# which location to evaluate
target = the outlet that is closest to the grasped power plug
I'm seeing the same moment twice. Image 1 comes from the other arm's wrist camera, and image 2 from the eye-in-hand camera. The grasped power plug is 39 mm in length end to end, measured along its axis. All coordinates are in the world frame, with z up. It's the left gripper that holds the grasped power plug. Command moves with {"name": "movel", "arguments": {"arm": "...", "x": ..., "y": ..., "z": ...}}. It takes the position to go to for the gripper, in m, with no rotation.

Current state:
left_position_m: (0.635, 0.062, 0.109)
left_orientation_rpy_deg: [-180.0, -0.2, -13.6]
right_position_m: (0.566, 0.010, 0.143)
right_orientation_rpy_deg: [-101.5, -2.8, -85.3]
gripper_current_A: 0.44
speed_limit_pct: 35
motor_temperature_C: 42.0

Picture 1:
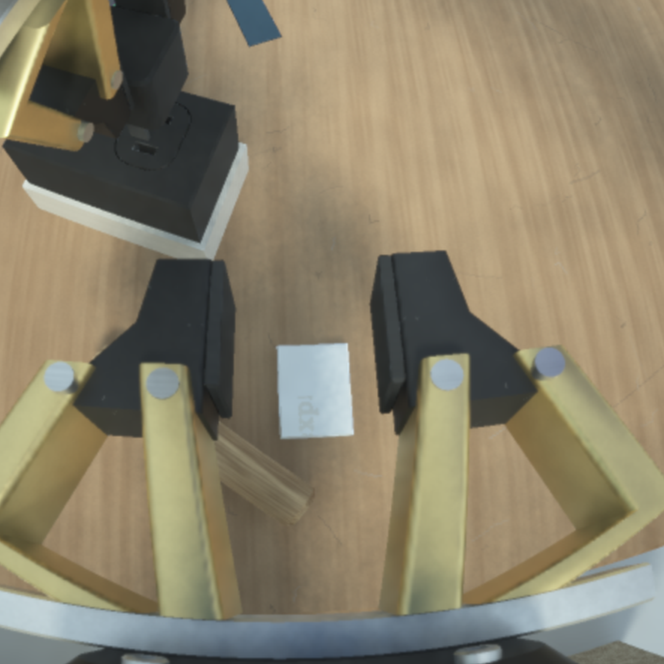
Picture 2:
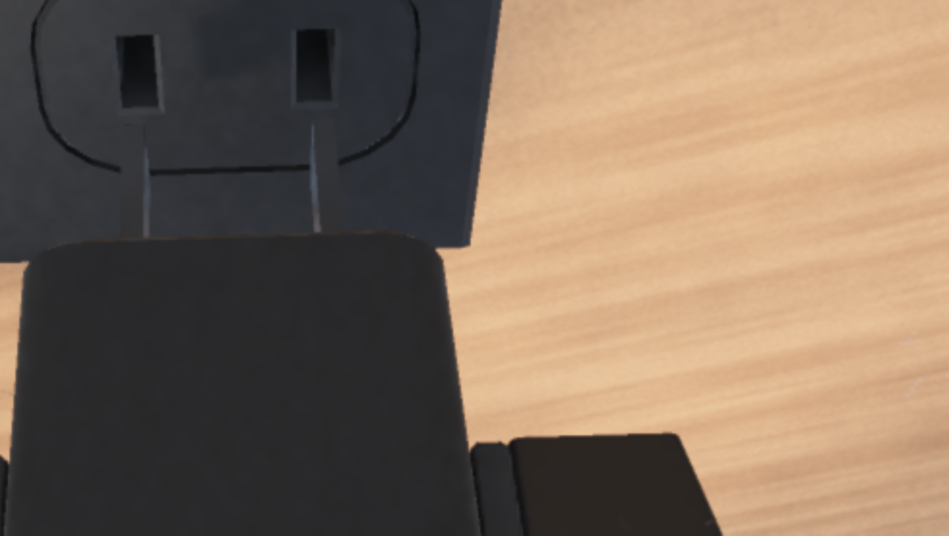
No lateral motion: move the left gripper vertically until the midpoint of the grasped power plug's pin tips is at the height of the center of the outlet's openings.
{"name": "movel", "arguments": {"arm": "left", "x": 0.635, "y": 0.062, "z": 0.102}}
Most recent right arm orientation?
[-101.5, -2.8, -85.3]
